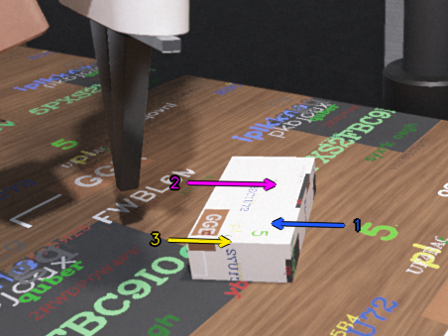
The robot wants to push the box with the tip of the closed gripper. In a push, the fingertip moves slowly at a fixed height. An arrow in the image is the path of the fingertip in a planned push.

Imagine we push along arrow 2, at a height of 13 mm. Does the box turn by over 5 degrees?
Yes.
